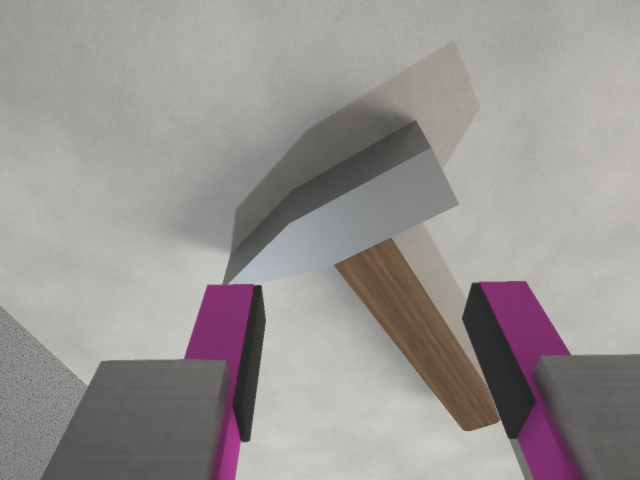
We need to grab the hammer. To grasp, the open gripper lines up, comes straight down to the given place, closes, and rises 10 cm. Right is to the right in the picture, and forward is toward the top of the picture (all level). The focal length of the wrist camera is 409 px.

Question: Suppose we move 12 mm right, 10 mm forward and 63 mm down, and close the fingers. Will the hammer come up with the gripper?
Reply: No

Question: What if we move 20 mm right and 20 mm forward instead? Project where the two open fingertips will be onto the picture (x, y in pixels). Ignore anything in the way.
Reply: (356, 227) and (587, 225)

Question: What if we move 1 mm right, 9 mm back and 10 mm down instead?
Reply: (276, 300) and (453, 298)

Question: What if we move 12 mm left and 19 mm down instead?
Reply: (226, 250) and (398, 249)

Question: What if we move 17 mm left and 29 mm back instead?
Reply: (207, 380) and (378, 378)

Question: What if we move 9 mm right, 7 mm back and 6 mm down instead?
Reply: (306, 305) and (489, 303)

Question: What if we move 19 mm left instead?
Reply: (176, 303) and (378, 300)

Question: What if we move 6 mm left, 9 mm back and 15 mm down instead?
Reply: (251, 286) and (421, 284)

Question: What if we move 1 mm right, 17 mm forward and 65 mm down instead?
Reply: (284, 124) and (422, 122)
